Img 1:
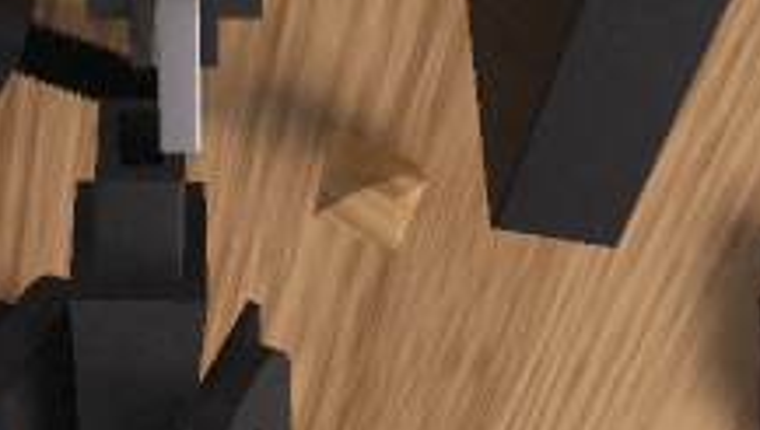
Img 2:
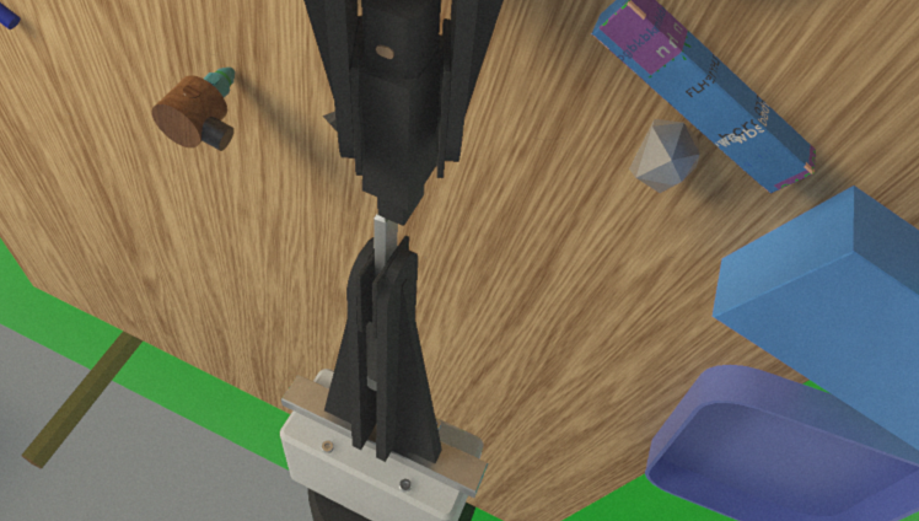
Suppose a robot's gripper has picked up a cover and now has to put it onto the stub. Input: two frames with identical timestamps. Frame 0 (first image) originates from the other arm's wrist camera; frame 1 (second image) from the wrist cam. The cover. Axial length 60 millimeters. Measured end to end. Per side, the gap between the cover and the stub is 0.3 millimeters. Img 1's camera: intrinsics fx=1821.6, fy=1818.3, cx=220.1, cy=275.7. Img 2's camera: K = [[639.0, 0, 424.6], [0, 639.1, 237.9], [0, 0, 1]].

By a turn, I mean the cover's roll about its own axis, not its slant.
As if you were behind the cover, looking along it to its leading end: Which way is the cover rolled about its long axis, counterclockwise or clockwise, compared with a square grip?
Clockwise
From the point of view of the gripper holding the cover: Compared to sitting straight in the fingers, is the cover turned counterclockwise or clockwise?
Clockwise
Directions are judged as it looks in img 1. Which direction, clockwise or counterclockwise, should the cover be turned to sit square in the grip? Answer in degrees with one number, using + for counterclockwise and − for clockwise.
-26
